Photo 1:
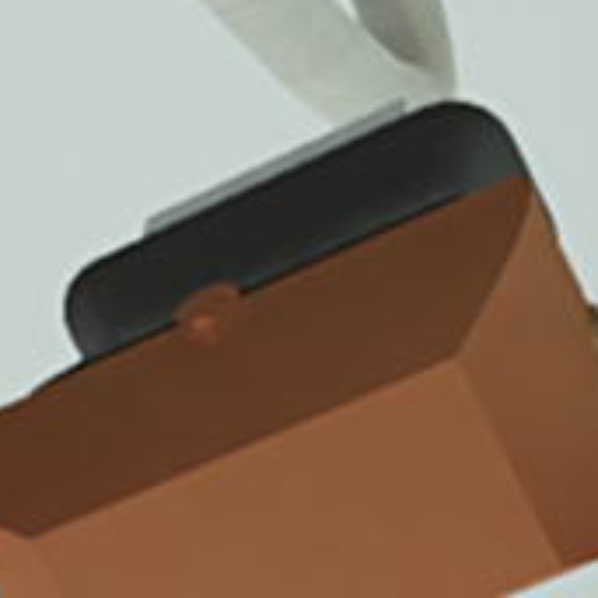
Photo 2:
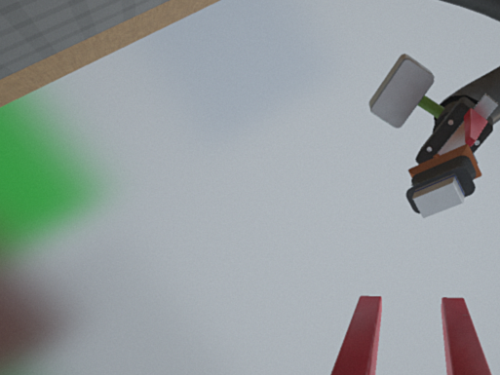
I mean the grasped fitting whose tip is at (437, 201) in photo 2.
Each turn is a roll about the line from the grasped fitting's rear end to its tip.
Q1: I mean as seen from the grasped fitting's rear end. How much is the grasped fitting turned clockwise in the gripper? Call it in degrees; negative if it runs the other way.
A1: -27
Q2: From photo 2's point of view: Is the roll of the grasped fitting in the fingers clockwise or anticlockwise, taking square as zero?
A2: clockwise
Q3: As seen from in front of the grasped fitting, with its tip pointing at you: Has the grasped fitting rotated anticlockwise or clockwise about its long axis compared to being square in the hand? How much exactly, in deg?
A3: clockwise, 27°
